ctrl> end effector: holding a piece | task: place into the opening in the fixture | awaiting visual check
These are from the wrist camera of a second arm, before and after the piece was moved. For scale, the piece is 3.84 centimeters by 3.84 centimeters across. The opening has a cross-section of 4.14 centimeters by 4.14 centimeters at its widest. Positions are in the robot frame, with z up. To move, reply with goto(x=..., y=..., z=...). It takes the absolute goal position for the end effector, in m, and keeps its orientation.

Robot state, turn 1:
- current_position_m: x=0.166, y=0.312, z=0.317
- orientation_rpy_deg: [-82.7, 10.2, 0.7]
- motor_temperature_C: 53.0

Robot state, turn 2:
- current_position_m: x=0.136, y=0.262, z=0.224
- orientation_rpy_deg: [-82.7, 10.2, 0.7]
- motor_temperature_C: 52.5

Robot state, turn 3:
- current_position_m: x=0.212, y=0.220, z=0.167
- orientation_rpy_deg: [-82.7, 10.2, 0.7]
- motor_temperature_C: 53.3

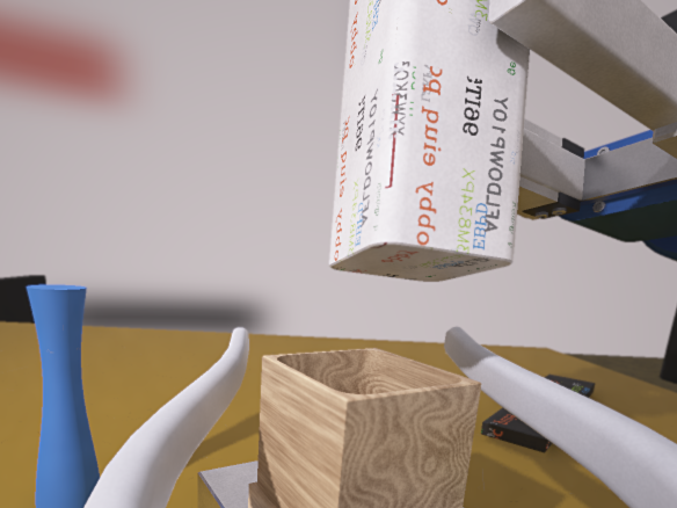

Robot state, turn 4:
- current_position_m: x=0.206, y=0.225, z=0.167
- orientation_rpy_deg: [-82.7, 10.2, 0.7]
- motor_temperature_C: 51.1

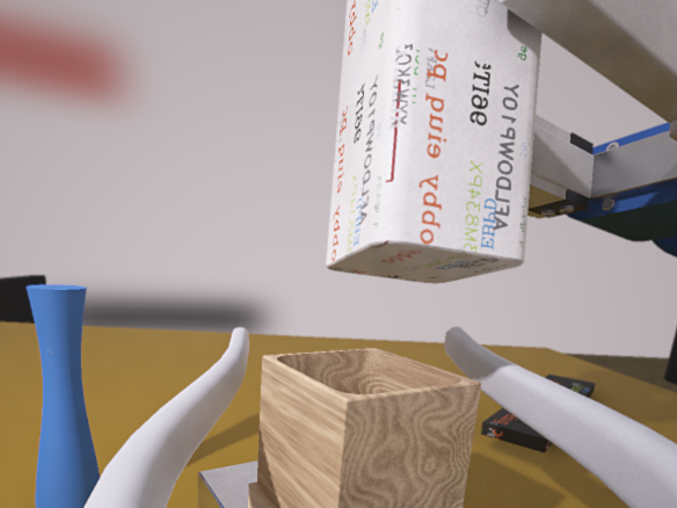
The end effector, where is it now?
x=0.206, y=0.225, z=0.167

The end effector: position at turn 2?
x=0.136, y=0.262, z=0.224

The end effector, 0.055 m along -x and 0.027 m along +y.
goto(x=0.151, y=0.252, z=0.167)

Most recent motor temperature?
51.1 C
